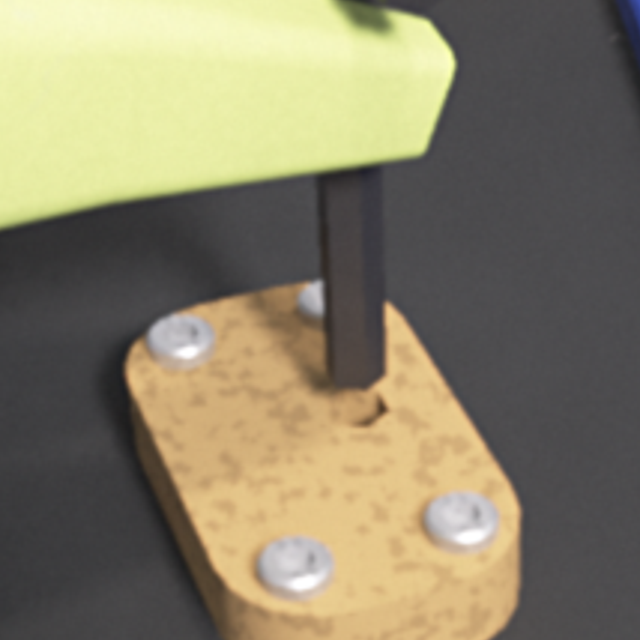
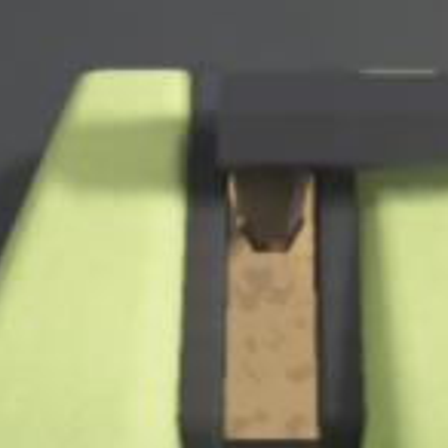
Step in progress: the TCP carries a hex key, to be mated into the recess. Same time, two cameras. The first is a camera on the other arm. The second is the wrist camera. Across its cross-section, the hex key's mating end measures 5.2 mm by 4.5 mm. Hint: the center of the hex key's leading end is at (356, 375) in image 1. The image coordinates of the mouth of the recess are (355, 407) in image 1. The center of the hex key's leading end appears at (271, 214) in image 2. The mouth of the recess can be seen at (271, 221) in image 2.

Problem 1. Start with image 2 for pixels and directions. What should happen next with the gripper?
It's lined up and straight, so push it straight in.
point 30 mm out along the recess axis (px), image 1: (338, 96)
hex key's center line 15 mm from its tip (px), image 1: (350, 227)
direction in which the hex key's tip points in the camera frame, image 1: [0.00, 0.76, 0.65]
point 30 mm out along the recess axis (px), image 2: (256, 174)
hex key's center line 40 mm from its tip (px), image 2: (271, 136)
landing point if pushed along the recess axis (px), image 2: (272, 218)
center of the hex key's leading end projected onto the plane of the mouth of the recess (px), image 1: (358, 407)
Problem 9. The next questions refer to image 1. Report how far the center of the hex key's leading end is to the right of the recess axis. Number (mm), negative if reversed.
0
